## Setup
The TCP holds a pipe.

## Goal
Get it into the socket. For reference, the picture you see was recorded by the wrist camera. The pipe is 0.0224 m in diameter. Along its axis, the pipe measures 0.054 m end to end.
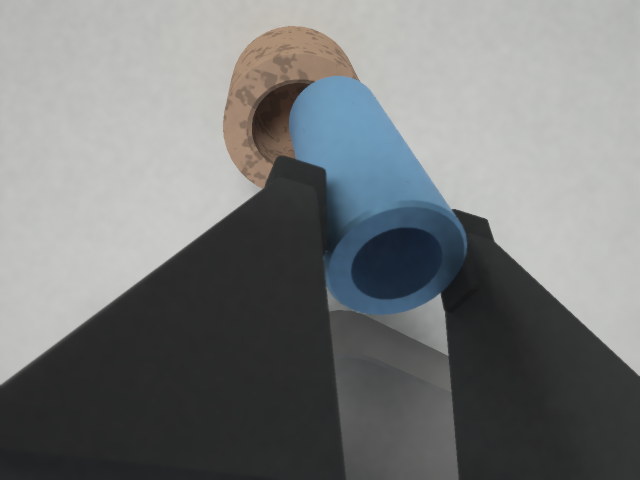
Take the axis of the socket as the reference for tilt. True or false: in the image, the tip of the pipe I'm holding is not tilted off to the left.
False
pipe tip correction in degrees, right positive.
3
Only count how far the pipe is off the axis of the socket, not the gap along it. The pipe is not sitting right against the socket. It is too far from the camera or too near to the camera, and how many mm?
Too near to the camera, by 4.3 mm.
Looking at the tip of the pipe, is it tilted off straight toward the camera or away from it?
Toward
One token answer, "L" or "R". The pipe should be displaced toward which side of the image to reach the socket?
L
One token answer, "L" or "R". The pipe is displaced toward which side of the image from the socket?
R
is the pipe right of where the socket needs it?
yes
